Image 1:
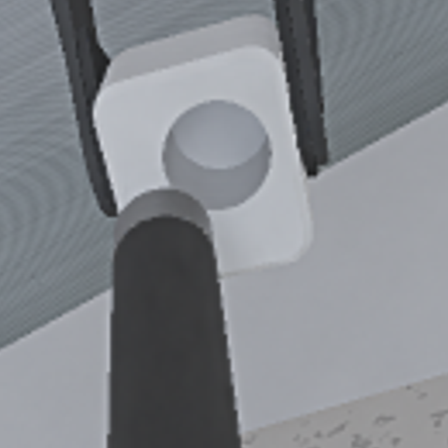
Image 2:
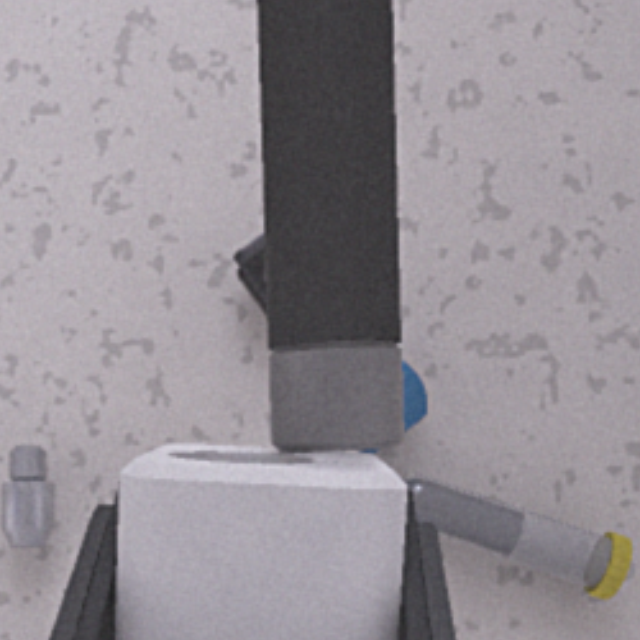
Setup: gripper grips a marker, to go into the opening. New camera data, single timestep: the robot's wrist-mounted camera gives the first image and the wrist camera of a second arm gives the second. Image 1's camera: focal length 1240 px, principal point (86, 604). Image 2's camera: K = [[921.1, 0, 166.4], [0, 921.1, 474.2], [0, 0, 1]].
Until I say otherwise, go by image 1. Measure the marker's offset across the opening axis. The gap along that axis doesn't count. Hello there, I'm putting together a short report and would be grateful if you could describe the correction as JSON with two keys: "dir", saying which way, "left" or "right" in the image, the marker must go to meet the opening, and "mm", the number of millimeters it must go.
{"dir": "right", "mm": 7}

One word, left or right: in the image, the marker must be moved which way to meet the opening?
right

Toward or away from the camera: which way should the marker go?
Toward the camera

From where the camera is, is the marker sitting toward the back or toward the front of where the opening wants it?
back

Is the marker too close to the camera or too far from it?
Too far

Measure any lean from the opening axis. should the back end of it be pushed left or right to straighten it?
left
